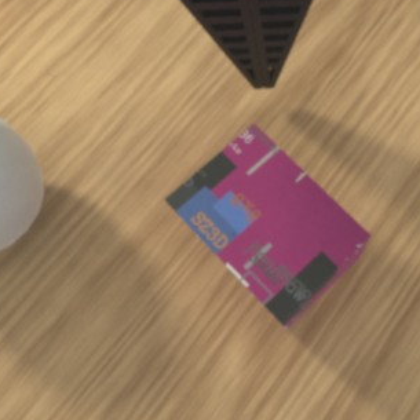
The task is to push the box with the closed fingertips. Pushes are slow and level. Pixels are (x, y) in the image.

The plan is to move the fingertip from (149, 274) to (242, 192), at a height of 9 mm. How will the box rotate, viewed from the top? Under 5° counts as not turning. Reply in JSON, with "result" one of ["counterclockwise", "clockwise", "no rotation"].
{"result": "clockwise"}
